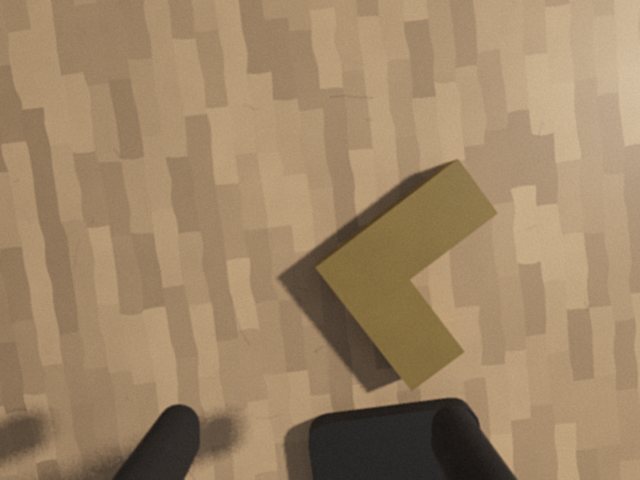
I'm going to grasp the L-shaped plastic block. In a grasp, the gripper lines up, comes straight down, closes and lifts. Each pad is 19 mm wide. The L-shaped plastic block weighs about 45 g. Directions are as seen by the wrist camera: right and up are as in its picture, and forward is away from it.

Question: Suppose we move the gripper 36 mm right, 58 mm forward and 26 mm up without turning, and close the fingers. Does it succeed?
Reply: Yes
